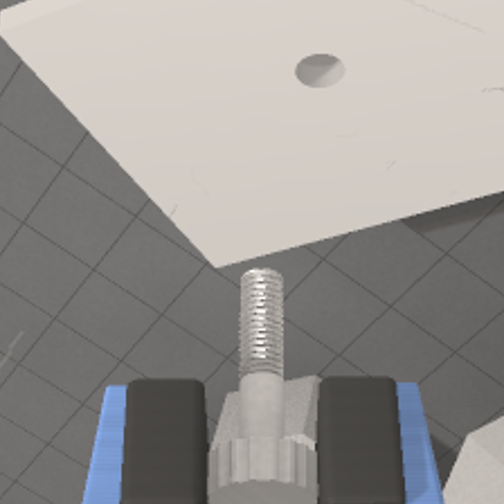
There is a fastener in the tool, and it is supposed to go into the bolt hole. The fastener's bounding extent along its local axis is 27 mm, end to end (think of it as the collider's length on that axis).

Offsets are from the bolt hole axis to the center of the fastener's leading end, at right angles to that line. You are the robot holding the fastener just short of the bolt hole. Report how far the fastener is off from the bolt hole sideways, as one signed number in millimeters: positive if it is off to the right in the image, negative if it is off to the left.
-7 mm
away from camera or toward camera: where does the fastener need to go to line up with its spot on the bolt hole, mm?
toward camera, 5 mm
